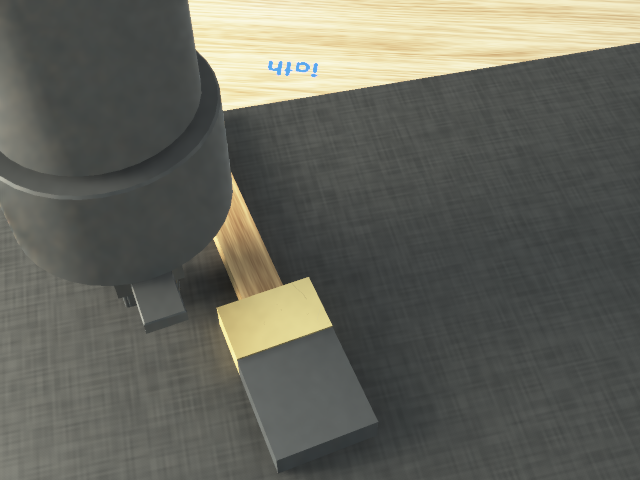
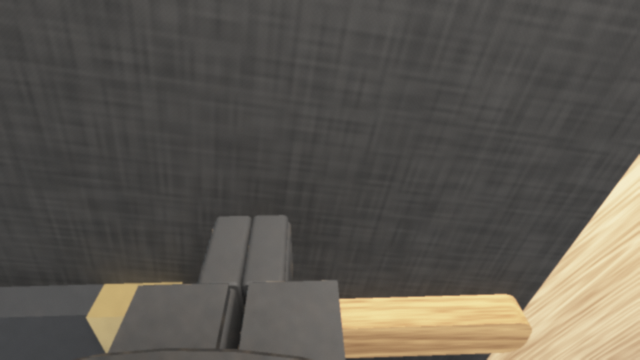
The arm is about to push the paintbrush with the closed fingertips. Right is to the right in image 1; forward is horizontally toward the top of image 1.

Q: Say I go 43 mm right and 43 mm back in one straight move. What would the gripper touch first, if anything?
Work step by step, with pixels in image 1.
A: Path of the gripper's tip: (148, 282) to (243, 371)
Height above the table: 7 mm to 7 mm
After 27 mm, a finger hits the paintbrush at (223, 323).
Answer: The paintbrush
